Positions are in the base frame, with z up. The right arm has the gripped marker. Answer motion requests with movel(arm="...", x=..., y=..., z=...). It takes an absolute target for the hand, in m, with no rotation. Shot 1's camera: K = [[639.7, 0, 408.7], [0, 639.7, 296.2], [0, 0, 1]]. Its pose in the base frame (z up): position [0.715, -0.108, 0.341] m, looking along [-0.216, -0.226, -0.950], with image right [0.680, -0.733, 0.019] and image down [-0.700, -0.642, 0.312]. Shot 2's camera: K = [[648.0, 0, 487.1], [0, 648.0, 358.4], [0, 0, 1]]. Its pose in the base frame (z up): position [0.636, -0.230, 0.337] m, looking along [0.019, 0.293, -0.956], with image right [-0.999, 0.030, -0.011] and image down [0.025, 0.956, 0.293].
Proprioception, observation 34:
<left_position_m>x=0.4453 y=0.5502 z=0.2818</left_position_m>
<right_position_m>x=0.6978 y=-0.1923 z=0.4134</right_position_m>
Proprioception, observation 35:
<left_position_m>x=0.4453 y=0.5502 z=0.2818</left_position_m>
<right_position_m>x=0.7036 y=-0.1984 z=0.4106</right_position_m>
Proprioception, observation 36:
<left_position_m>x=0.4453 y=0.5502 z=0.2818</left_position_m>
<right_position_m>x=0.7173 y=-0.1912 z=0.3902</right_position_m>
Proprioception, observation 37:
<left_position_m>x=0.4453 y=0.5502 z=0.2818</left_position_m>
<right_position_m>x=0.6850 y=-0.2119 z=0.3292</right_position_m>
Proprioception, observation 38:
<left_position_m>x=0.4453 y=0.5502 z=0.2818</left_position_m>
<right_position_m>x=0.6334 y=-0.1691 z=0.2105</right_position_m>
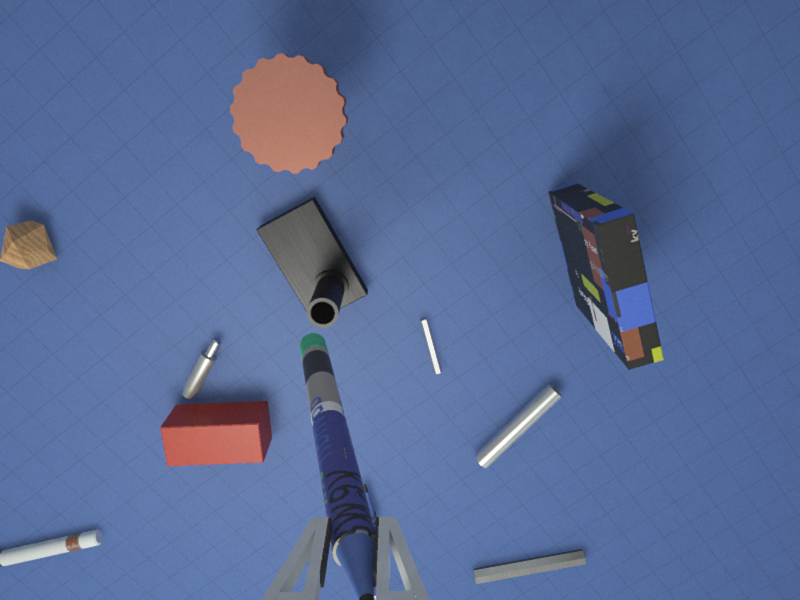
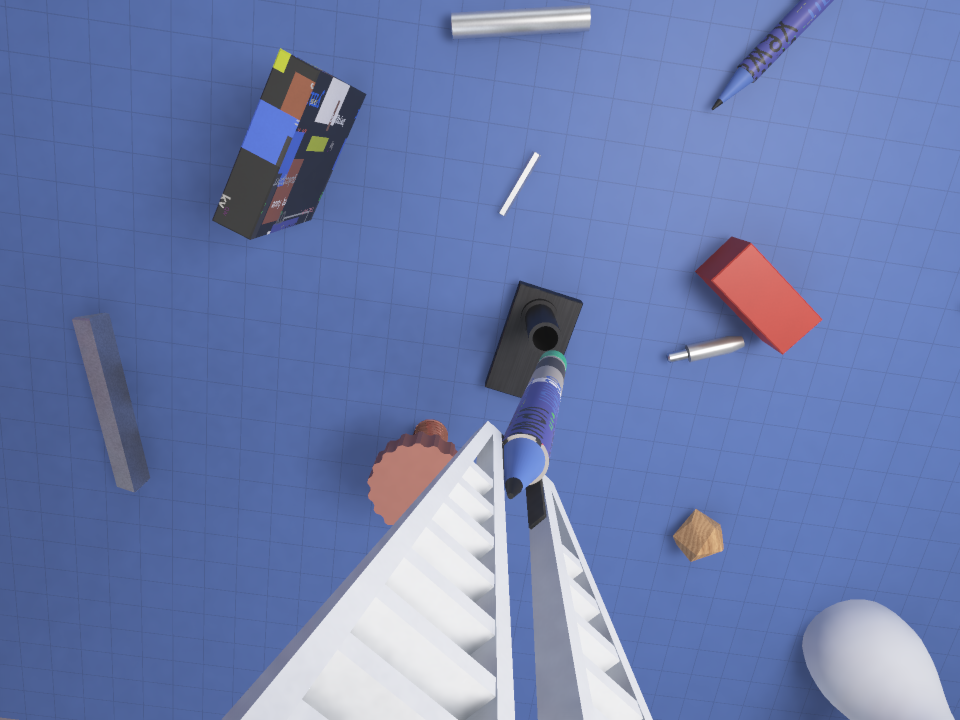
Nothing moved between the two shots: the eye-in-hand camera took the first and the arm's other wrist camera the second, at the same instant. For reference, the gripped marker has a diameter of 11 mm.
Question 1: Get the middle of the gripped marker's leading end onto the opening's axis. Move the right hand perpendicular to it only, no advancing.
movel(arm="right", x=0.6335, y=-0.1690, z=0.2105)
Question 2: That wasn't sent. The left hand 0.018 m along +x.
movel(arm="left", x=0.4633, y=0.5502, z=0.2818)
